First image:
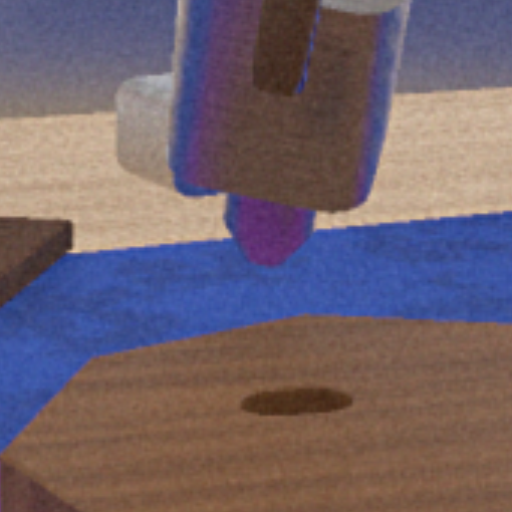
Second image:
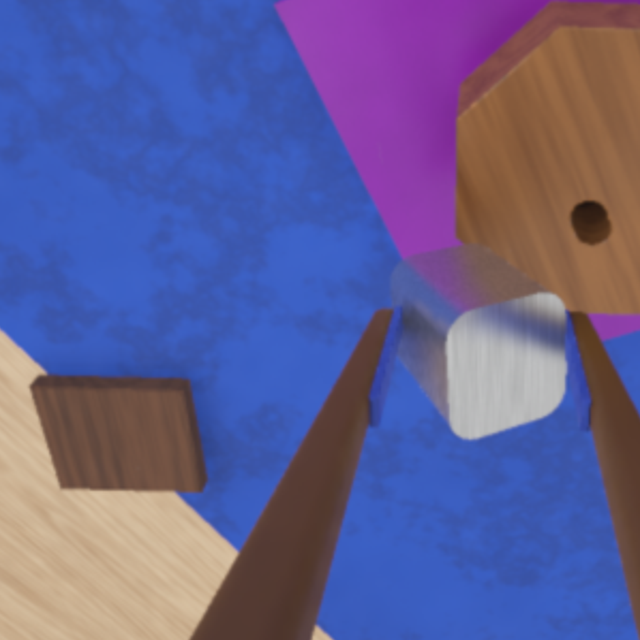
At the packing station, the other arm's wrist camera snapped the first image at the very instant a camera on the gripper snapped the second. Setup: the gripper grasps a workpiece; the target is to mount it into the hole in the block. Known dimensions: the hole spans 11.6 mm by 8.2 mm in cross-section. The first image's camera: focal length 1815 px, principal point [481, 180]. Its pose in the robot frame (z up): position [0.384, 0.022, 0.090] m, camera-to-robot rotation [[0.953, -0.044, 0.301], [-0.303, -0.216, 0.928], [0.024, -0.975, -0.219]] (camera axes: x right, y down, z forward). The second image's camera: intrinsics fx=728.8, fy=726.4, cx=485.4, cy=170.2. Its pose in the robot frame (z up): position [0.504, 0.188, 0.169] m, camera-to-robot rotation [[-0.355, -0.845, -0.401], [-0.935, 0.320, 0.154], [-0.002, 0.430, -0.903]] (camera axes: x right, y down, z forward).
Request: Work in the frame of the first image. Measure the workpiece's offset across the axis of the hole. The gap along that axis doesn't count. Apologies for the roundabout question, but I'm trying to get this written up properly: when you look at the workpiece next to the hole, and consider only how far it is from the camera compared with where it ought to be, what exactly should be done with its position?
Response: Move it closer to the camera
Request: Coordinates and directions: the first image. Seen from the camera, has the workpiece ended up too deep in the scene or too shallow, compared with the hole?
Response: Too deep
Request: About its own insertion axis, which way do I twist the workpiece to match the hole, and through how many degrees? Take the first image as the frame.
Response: Counterclockwise, through 21.7 degrees.
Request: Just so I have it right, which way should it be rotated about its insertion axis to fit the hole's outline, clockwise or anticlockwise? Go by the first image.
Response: Anticlockwise
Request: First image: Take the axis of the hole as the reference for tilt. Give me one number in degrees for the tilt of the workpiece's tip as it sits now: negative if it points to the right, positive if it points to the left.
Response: +5.9°
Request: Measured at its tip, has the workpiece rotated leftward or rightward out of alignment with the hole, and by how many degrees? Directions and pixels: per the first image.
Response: Leftward, 5.9°
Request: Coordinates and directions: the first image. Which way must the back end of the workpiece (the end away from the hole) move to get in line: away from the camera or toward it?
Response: Away from the camera
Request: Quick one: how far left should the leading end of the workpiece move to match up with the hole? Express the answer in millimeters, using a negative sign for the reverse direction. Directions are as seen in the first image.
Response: -3.5
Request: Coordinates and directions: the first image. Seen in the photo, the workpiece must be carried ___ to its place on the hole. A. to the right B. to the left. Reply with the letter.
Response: A
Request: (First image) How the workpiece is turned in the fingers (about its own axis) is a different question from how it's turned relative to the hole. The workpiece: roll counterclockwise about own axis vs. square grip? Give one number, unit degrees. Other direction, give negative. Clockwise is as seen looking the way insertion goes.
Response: +2.8
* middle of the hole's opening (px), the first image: [296, 399]
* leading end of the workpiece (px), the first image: [264, 254]
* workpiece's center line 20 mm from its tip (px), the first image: [281, 128]
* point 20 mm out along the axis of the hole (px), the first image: [296, 209]
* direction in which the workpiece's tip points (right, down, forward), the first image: [-0.17, 0.76, 0.63]
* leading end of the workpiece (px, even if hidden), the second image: [412, 272]
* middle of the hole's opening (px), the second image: [591, 223]
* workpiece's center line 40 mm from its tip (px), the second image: [493, 350]
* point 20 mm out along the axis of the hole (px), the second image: [604, 273]
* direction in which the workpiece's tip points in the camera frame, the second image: [-0.44, -0.22, 0.87]
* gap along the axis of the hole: 4.4 mm
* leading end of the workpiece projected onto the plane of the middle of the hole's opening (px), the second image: [414, 262]
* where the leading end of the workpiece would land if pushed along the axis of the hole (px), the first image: [264, 289]
